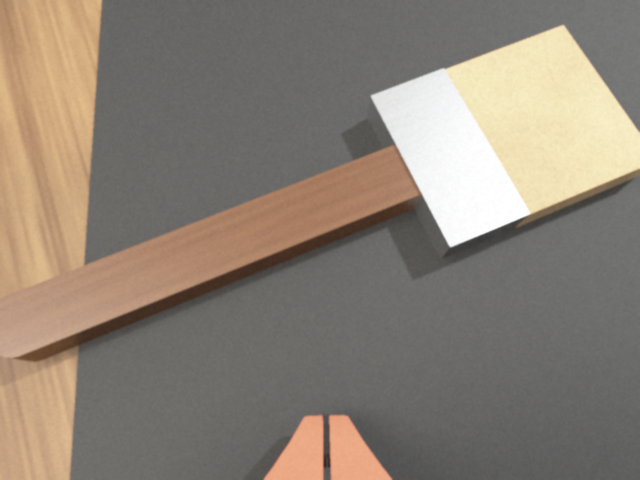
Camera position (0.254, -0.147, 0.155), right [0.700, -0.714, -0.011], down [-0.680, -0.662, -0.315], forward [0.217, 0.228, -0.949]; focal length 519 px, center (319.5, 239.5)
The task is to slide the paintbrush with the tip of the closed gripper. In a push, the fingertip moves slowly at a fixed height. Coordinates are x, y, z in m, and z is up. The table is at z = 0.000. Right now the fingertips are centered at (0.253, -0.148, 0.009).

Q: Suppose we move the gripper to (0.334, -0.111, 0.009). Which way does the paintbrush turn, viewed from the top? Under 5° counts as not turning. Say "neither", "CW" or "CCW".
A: neither
